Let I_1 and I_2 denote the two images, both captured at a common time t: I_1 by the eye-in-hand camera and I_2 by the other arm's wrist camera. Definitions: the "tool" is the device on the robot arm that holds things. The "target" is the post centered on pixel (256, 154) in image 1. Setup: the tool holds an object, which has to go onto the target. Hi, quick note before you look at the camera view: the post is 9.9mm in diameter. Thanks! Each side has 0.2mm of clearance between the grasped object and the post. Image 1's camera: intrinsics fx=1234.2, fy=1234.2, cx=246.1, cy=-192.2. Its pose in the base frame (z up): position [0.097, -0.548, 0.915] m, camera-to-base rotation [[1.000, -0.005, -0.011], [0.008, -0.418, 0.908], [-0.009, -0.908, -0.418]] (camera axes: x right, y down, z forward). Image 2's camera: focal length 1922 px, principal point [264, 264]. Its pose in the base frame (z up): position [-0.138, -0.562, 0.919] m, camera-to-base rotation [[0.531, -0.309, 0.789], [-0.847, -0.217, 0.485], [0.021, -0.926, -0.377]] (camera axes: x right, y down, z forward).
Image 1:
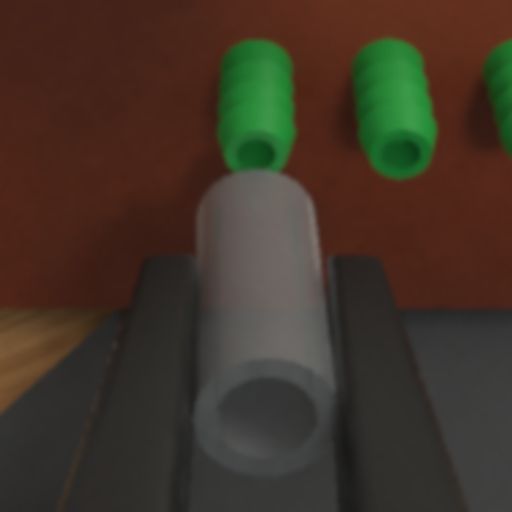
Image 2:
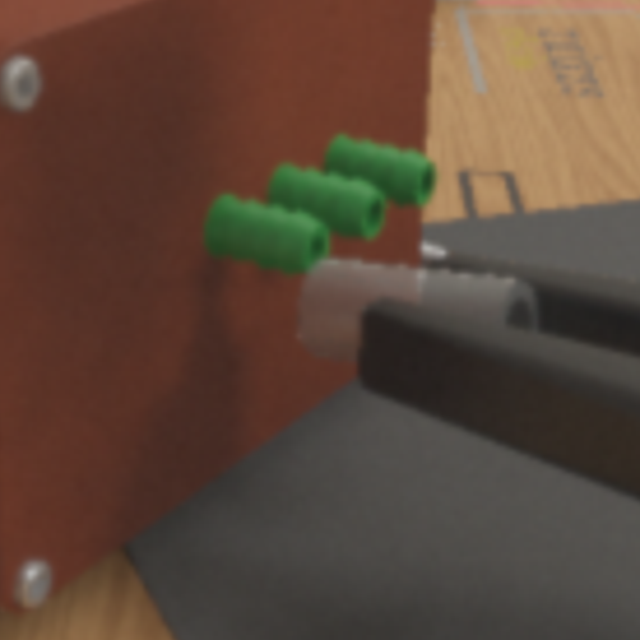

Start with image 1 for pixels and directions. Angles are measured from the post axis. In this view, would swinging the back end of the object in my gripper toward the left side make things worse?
No

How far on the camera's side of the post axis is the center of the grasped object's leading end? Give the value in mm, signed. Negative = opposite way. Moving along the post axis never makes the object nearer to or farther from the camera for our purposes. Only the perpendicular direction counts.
-9

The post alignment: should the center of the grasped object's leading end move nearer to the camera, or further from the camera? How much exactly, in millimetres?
nearer, 9 mm

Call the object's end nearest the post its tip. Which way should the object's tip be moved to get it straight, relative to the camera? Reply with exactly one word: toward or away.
toward
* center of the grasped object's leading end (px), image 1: [255, 218]
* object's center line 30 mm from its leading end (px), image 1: [265, 399]
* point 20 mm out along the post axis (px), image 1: [256, 277]
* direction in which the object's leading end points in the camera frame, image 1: [-0.03, -0.31, 0.95]
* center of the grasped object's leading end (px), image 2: [320, 307]
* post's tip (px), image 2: [316, 249]
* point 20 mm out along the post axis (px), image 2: [434, 278]
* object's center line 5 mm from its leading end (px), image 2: [349, 311]
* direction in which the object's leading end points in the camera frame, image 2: [-0.86, -0.09, 0.50]
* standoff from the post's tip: 1 mm
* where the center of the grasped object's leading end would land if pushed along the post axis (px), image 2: [314, 306]
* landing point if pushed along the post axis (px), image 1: [255, 212]
